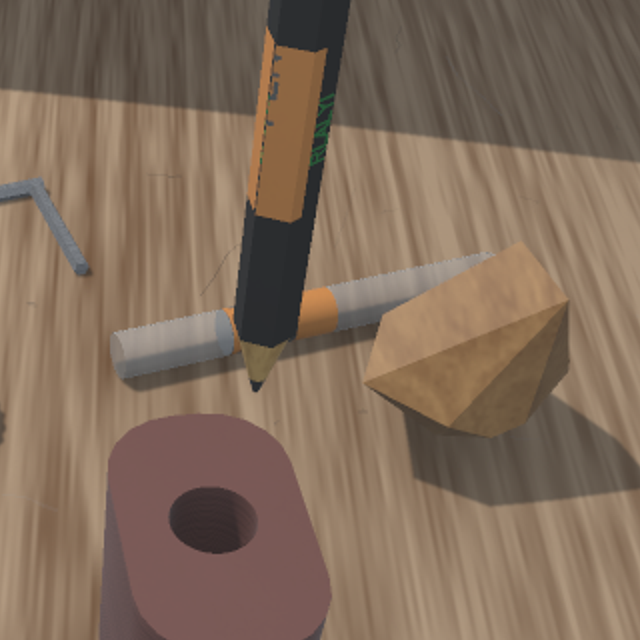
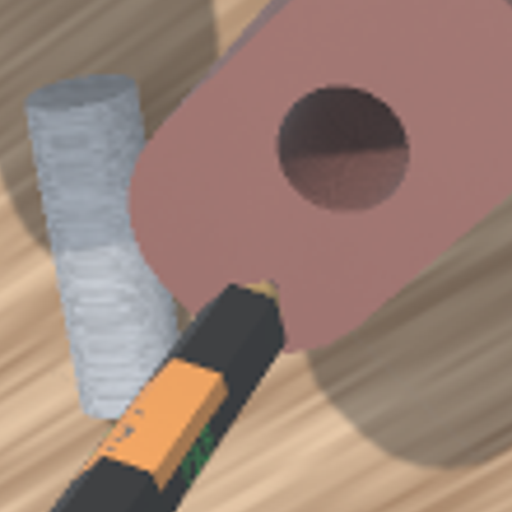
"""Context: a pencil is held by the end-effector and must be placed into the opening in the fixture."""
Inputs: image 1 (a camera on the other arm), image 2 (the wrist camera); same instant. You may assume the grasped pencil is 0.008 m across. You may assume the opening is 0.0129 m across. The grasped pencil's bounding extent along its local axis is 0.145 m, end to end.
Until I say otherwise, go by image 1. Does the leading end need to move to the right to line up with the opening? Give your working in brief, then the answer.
Leading end at [255, 390], opening at [213, 519]
Gap along the axis ≈ 27.3 mm
Pushed straight in, it lands at [231, 531]
Its miss has a component of 20.3 px to the right
Scale that way ≈ 7.02 px/mm
Offset = 20.3 / 7.02 = 2.9 mm
Answer: no
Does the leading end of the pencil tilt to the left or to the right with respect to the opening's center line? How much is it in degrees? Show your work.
Leading end at [255, 390]
30 mm back along its center line: [283, 185]
If it were straight, that would be at [289, 188]
The difference has a component of 5.7 px to the left
At about 9.22 px/mm, that's 5.7 / 9.22 = 0.6 mm
Its tail end leans asin(0.6 / 30) = 1° that way, so its leading end points to the right
Answer: 1 degree right
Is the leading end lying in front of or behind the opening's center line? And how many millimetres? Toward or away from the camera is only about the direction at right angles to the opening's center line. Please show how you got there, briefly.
Image 1: leading end at [255, 390], opening at [213, 519]
Image 2: leading end at [272, 285], opening at [342, 149]
Let g be the gap along the axis, d the offset away from image 1's camera, and s the offset to the right in image 1
s ≈ 2.9 mm
In image 1 it looks 17.0 mm out along the axis: 0.67 g + 0.74 d - 0.01 s = 17.0
In image 2 it looks 13.3 mm out along the axis: 0.39 g - 0.79 d + 0.47 s = 13.3
Solving: g = 27.2 mm, d = -1.7 mm
Answer: 1.7 mm in front
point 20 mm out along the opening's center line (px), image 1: [228, 419]
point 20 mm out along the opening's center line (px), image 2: [294, 221]
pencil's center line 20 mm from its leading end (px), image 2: [213, 367]
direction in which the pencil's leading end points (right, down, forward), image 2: [0.35, -0.34, 0.87]
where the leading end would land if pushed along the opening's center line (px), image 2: [339, 182]
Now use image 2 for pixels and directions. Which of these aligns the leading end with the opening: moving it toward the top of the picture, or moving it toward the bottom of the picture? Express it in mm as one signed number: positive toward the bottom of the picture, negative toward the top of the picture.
-3.4
